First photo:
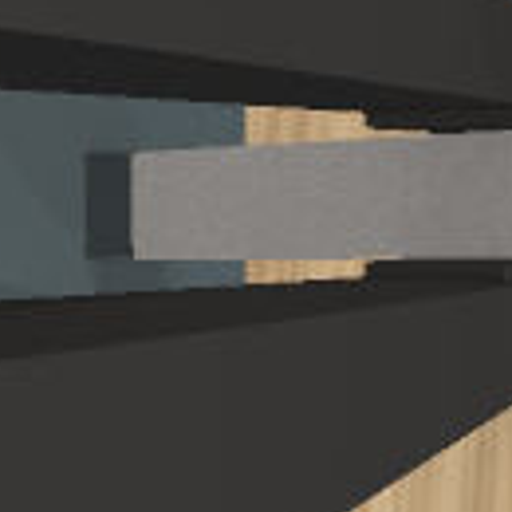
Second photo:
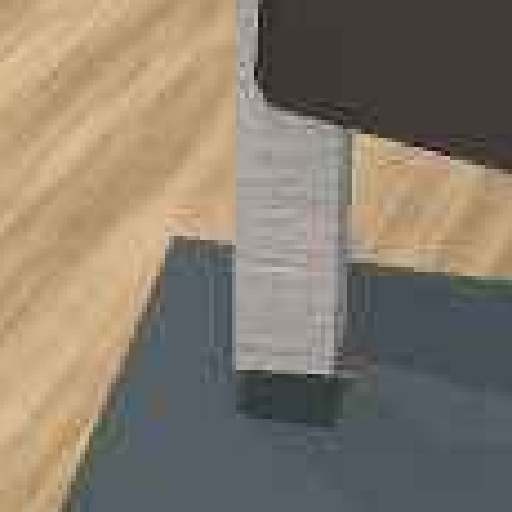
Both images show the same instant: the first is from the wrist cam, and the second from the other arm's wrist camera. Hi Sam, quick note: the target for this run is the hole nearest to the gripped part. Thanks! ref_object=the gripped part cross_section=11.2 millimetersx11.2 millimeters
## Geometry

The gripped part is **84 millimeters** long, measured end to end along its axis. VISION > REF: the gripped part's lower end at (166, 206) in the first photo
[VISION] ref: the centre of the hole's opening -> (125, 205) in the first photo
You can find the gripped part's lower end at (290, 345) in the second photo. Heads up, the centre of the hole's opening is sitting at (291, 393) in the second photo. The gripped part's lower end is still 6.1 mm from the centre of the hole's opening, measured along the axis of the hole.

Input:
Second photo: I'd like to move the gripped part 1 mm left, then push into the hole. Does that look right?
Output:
Not yet. That move goes the wrong way. Swing the gripped part's rear end 4° right, pivoting on its tip. Shift the gripped part 1 mm right. Then slide it straight in.
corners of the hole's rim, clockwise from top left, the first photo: (85, 150), (162, 153), (162, 258), (85, 261)
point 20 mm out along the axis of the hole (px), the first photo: (253, 206)
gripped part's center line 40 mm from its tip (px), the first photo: (482, 195)
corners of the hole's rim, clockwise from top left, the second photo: (249, 360), (349, 374), (335, 427), (231, 412)
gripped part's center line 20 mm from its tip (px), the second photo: (293, 182)
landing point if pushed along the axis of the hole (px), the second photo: (285, 392)
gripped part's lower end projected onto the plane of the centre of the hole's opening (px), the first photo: (129, 206)
